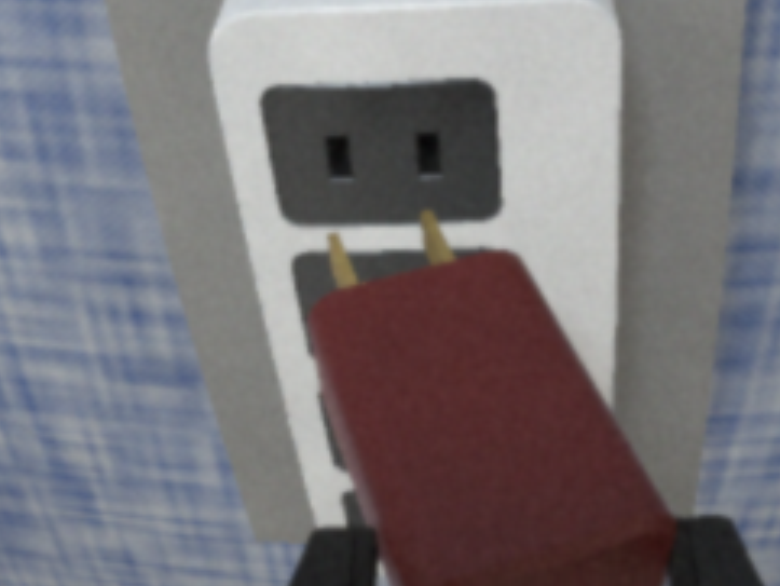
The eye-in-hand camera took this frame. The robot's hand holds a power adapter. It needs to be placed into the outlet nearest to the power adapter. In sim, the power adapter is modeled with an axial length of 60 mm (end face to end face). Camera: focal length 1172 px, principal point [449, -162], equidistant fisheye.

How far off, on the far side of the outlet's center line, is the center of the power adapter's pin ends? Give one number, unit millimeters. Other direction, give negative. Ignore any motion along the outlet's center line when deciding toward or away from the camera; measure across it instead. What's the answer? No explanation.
3.0
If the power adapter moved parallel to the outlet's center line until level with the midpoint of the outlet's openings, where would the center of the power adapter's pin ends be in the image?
[386, 174]
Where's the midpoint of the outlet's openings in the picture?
[383, 157]
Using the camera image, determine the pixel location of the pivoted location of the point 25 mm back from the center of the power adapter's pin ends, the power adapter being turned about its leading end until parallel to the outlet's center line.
[367, 377]
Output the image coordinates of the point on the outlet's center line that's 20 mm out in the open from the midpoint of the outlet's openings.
[374, 253]
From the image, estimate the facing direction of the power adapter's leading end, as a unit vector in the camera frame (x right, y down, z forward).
[-0.32, -0.37, 0.87]
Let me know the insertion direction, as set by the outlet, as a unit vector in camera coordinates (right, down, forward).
[0.01, -0.38, 0.92]
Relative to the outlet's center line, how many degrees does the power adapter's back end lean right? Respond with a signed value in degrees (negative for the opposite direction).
19
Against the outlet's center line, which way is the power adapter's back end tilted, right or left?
right
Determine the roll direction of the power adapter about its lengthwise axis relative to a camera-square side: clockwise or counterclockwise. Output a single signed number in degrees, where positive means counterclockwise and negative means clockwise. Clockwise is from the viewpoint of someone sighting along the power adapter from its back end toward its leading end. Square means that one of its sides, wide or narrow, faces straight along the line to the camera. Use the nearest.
-12
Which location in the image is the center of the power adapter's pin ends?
[380, 237]
